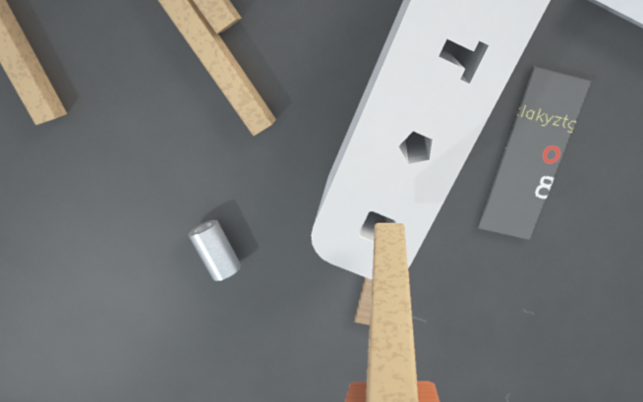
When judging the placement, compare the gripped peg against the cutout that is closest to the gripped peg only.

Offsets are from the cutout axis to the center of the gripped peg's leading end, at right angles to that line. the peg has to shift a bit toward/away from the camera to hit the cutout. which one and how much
away, 3.3 mm

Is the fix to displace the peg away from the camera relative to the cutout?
Yes

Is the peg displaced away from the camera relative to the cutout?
No

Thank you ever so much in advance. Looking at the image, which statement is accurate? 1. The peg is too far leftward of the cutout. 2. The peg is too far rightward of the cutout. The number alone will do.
2

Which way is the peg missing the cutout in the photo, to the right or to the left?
It's missing it to the right.

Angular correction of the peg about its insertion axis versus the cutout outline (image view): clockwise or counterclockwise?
clockwise

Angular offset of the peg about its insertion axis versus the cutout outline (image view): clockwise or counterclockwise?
counterclockwise

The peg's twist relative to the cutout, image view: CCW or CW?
CCW
